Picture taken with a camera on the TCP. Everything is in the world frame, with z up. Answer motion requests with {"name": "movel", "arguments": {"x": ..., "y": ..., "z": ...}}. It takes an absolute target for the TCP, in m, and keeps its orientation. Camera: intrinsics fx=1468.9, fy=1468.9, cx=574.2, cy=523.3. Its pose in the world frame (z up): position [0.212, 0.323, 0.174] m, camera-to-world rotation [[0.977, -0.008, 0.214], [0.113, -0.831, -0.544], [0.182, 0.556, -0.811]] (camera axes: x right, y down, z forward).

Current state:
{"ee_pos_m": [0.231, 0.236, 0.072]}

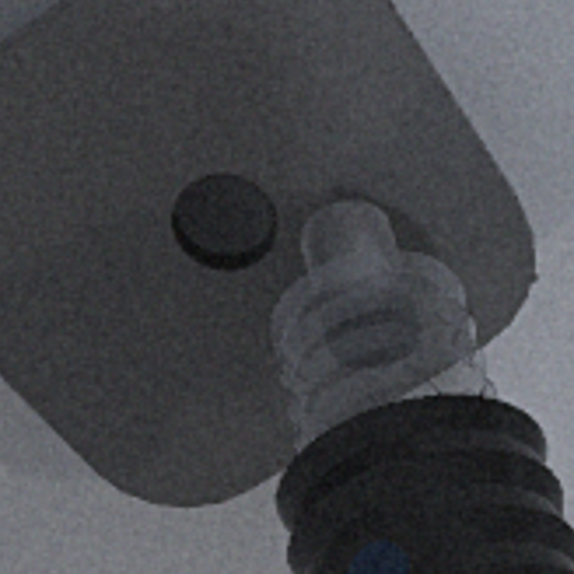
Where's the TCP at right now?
[0.231, 0.236, 0.072]
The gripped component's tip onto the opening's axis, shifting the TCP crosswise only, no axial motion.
{"name": "movel", "arguments": {"x": 0.218, "y": 0.235, "z": 0.072}}
